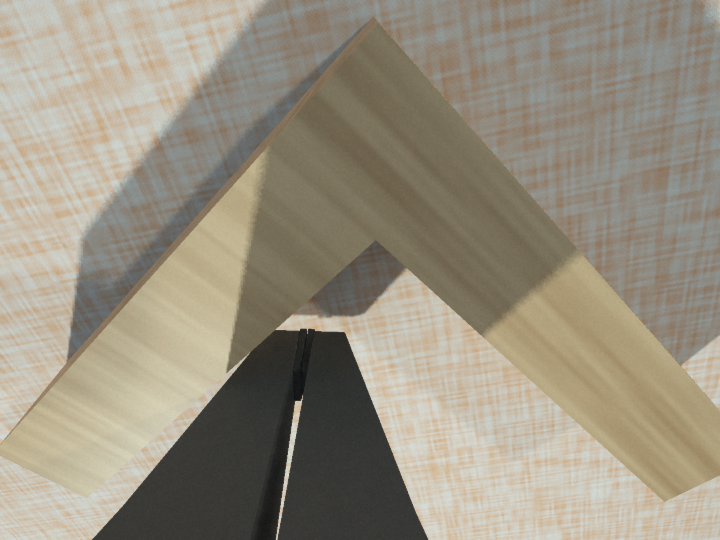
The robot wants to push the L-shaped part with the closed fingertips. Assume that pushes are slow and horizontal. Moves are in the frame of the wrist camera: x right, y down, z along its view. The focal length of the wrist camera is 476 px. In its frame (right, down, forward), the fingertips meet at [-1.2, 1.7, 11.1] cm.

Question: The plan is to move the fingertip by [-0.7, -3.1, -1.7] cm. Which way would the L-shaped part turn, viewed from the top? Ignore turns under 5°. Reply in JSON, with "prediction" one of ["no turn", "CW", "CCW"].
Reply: {"prediction": "CW"}

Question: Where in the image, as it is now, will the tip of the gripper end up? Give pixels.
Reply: [260, 200]

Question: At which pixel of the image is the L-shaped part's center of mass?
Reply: [376, 300]

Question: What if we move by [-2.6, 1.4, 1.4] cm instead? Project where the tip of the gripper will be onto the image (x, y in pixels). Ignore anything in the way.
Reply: [214, 387]
